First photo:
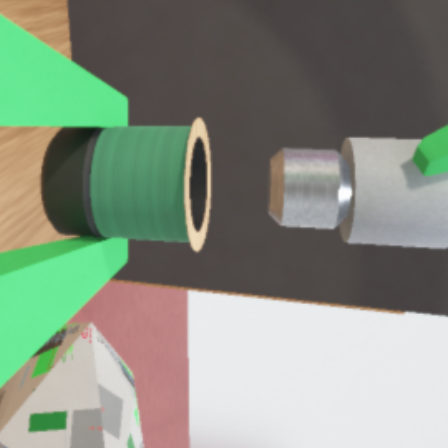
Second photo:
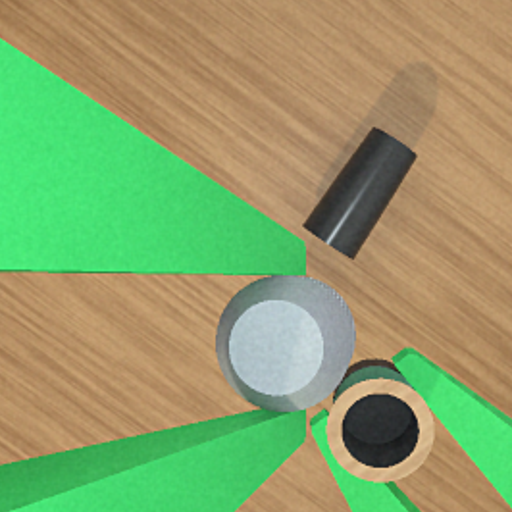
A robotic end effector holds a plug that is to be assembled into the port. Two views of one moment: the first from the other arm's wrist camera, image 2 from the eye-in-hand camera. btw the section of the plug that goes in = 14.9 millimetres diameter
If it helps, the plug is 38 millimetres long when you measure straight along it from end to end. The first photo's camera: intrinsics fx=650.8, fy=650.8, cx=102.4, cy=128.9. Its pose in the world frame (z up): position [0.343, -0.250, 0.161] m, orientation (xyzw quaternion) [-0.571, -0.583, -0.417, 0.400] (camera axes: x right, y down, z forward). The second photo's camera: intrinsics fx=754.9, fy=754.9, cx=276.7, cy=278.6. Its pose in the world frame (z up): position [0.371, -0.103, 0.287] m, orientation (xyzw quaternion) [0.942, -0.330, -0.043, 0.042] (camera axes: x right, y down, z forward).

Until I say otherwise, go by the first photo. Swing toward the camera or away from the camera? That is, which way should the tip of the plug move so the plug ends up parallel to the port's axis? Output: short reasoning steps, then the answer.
If it were straight, the plug would be seen about 85° from end-on
It's seen about 93° from end-on
Its tail end leans 93 - 85 = 8° away from the camera, so its tip points toward the camera
Final answer: away
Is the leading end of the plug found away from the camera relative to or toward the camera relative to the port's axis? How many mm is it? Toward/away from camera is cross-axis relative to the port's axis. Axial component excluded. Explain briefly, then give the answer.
The first photo: tip at (269, 186), port at (198, 184)
The second photo: tip at (304, 330), port at (380, 430)
Let g be the gap along the axis, d the offset away from the first photo's camera, and s the offset downward in the first photo
s ≈ 0.0 mm
In the first photo it looks 13.4 mm out along the axis: 0.98 g + 0.19 d = 13.4
In the second photo it looks -20.0 mm out along the axis: 0.32 g - 0.87 d - 0.37 s = -20.0
Solving: g = 8.6 mm, d = 26.2 mm
Final answer: away, 26.2 mm
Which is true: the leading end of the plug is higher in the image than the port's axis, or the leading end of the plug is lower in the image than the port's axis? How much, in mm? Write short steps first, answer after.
Tip at (269, 186), port at (198, 184)
Gap along the axis ≈ 8.6 mm
Pushed straight in, it lands at (224, 184)
Its miss has a component of 0.0 px down in the image
Scale that way ≈ 5.63 px/mm
Offset = 0.0 / 5.63 = 0.0 mm
Final answer: 0.0 mm
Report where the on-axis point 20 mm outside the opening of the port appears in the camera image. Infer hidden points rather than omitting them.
(331, 187)
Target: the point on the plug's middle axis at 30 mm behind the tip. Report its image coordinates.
(437, 193)
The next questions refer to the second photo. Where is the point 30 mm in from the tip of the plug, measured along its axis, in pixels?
(283, 343)
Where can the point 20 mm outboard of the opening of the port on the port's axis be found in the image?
(387, 468)
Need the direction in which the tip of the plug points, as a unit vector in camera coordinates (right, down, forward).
[0.14, 0.00, 0.99]
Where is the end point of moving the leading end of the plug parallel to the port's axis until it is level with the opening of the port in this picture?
(306, 321)
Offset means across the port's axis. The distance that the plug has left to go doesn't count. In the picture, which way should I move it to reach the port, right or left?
right
